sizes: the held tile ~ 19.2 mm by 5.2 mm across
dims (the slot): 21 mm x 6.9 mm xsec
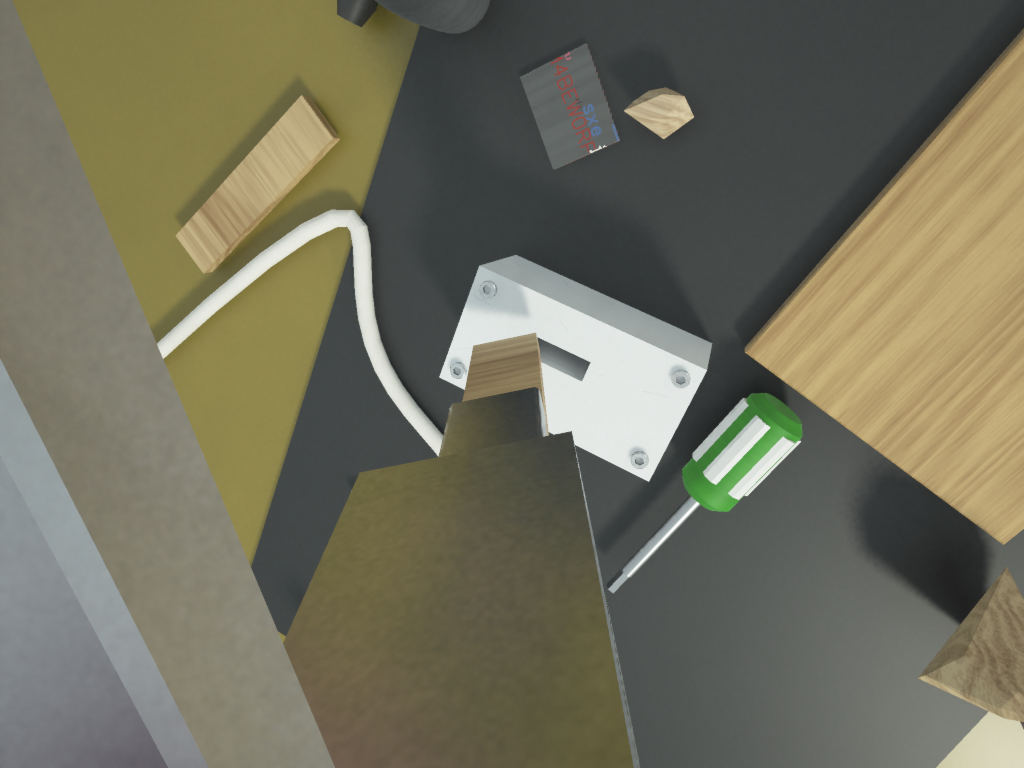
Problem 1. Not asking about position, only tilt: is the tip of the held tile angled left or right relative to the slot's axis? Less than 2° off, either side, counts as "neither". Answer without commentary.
left
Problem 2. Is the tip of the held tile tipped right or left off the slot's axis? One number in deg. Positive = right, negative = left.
-18
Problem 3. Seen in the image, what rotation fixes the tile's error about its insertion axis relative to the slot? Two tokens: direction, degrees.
clockwise 33
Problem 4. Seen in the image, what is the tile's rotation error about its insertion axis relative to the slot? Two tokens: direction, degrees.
anticlockwise 33
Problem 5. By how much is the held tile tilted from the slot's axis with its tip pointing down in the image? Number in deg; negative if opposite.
-5
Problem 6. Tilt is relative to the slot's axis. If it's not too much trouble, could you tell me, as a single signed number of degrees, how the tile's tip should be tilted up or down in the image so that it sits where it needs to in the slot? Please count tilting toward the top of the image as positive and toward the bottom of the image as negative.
-5°
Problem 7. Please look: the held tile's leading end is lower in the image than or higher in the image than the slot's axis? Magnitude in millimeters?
5 mm higher
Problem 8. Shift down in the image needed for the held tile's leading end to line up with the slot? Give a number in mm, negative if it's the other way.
5
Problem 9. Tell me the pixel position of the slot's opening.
(555, 357)
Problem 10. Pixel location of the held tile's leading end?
(506, 346)
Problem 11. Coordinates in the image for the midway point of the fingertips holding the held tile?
(504, 437)
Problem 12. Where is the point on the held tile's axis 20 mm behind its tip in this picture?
(505, 369)
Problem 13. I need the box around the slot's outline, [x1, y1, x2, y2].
[521, 333, 590, 381]
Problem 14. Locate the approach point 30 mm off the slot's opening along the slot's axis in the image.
(527, 382)
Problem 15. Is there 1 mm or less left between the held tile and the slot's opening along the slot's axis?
no
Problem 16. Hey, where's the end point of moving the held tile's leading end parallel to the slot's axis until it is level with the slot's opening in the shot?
(516, 340)
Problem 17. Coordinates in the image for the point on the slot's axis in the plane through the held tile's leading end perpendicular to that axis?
(547, 365)
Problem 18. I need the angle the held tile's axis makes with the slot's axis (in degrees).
18
